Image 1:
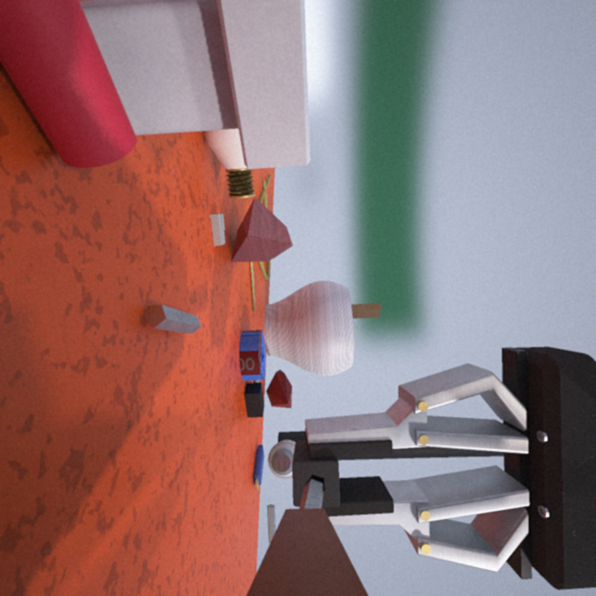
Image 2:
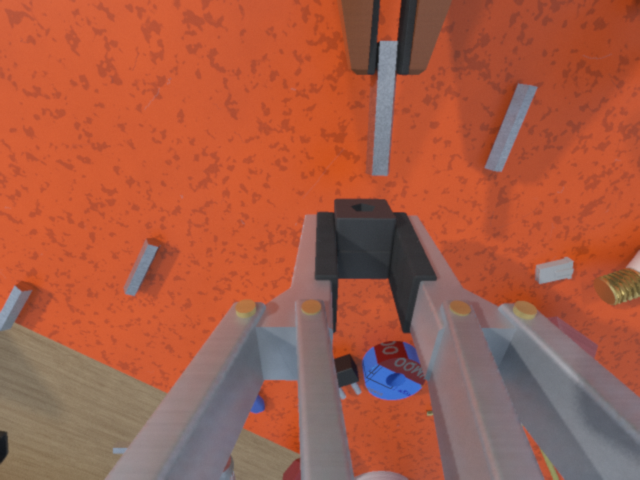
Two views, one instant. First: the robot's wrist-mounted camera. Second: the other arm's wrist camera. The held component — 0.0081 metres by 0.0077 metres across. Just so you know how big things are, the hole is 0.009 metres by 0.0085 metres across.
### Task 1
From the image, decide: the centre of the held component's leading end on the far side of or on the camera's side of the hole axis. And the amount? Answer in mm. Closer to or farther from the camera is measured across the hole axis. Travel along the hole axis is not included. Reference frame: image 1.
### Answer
Camera's side, 4.3 mm
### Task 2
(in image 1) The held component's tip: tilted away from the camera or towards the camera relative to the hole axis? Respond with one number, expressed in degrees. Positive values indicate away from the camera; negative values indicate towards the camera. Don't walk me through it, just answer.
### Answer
0
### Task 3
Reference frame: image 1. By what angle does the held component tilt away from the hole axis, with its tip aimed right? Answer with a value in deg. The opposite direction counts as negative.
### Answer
6
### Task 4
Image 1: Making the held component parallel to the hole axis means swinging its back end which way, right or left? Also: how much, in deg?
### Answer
Right, 6 degrees
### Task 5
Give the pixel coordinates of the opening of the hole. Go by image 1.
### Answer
(315, 484)
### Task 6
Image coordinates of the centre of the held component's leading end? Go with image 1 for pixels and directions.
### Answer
(314, 489)
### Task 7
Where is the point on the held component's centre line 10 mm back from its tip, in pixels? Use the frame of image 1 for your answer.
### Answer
(311, 503)
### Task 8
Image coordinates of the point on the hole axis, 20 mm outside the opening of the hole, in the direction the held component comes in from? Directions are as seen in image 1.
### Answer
(315, 511)
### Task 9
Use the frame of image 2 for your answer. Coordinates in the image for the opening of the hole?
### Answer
(363, 207)
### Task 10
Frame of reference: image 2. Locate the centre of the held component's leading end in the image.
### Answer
(377, 174)
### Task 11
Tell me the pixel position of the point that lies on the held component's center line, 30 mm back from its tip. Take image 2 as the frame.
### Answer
(384, 75)
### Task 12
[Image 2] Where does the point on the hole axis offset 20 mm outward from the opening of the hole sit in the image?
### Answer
(366, 150)
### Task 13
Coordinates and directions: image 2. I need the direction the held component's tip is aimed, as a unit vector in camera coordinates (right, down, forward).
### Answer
[0.00, 0.94, 0.35]
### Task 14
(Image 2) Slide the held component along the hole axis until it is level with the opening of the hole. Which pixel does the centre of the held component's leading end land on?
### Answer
(375, 207)
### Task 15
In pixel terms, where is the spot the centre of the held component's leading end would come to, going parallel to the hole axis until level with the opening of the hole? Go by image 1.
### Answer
(314, 474)
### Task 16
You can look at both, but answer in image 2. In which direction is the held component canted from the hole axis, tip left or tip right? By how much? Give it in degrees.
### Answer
Right, 1 degree
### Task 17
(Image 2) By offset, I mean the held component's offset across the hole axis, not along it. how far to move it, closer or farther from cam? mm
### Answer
closer, 1.2 mm
